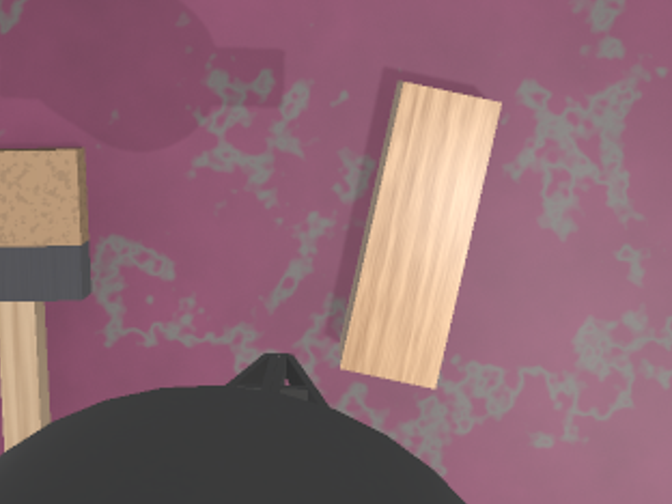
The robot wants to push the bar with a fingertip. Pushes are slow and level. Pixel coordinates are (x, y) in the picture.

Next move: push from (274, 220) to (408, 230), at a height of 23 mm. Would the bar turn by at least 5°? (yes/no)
no
